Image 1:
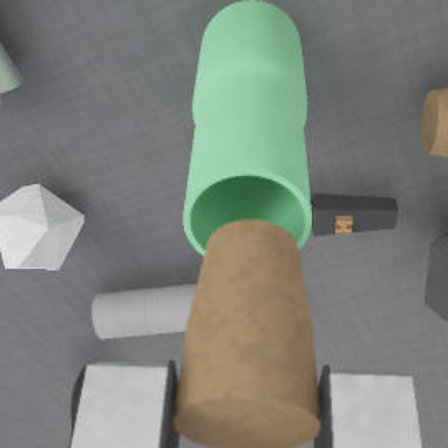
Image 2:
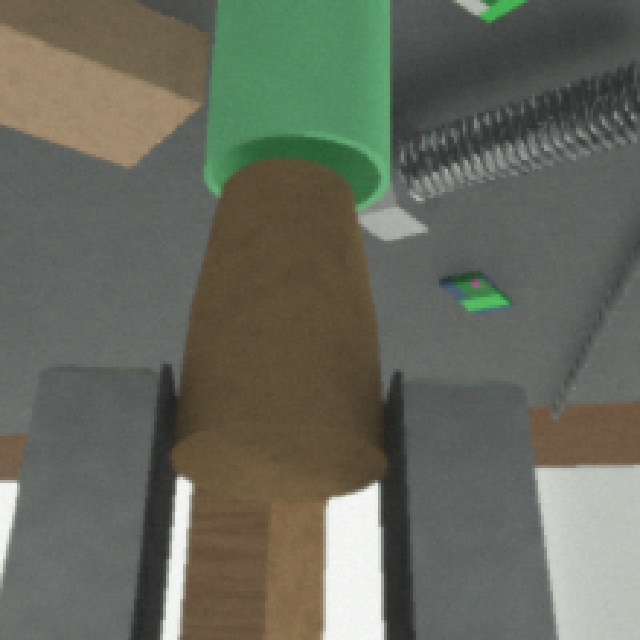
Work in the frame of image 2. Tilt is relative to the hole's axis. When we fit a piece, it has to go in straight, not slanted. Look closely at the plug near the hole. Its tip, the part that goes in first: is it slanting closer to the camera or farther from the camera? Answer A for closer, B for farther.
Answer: B

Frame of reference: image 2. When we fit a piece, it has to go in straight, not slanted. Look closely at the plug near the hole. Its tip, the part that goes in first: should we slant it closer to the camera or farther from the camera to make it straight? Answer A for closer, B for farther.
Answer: A

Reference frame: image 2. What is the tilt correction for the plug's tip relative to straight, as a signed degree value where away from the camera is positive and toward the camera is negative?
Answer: -11°

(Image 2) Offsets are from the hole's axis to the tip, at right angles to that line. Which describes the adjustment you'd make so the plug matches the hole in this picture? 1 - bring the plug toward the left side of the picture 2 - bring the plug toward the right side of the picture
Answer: 2

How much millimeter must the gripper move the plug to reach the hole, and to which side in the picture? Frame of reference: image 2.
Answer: 1.2 mm to the right

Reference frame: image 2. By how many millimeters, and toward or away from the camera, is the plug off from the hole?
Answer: 2.8 mm toward the camera.

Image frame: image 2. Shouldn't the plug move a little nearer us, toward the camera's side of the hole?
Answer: No
